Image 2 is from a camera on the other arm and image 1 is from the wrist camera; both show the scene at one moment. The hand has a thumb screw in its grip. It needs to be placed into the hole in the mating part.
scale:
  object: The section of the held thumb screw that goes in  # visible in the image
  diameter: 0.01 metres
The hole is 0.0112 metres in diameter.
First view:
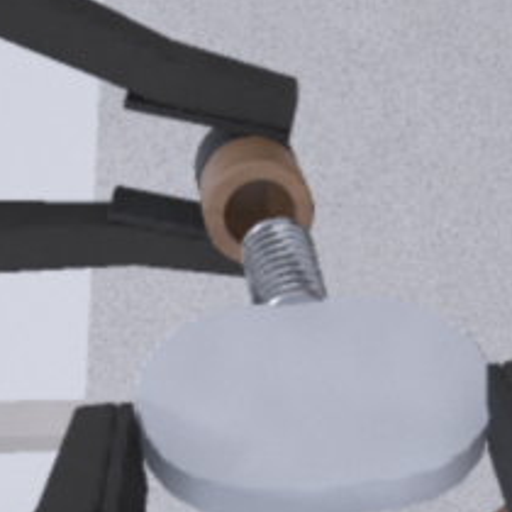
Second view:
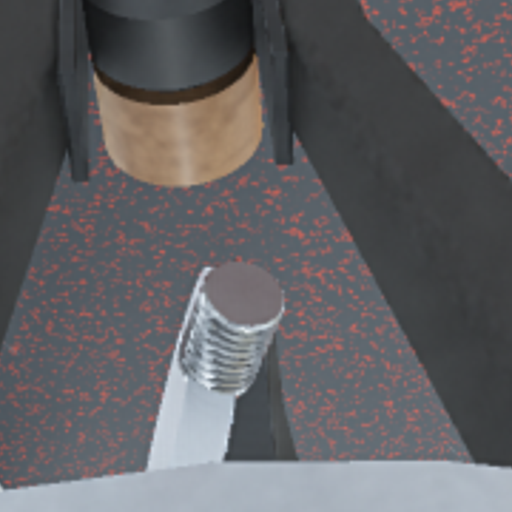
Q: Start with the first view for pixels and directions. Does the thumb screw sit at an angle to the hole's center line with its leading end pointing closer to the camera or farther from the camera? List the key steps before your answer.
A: If it were straight, the thumb screw would be seen about 24° from end-on
It's seen about 42° from end-on
Its tail end leans 42 - 24 = 18° farther from the camera, so its leading end points closer to the camera
Answer: closer
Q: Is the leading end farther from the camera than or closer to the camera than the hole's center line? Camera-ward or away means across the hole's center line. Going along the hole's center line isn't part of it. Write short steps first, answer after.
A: The first view: leading end at (276, 245), hole at (260, 214)
The second view: leading end at (244, 293), hole at (183, 133)
Let g be the gap along the axis, d the offset away from the first view's camera, and s the offset to the right in the first view
s ≈ 0.8 mm
In the first view it looks 4.5 mm out along the axis: 0.38 g + 0.93 d - 0.01 s = 4.5
In the second view it looks 19.0 mm out along the axis: 0.74 g - 0.33 d - 0.58 s = 19.0
Solving: g = 24.1 mm, d = -5.0 mm
Answer: closer
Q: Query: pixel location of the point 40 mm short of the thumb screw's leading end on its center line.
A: (332, 471)
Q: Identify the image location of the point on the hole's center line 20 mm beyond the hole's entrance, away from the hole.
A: (277, 267)
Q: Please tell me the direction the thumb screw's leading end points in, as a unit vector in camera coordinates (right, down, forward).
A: [-0.17, -0.77, 0.62]
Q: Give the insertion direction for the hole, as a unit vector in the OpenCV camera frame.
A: [-0.13, -0.54, 0.83]
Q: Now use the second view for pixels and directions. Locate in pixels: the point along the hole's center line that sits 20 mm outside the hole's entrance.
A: (199, 262)
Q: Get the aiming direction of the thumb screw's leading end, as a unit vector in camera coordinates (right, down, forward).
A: [0.17, -0.71, -0.69]
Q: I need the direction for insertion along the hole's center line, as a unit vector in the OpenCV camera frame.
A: [-0.13, -0.78, -0.62]
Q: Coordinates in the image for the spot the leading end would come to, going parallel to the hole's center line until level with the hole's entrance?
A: (229, 139)
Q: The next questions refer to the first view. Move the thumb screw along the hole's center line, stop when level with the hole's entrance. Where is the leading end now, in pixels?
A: (255, 183)
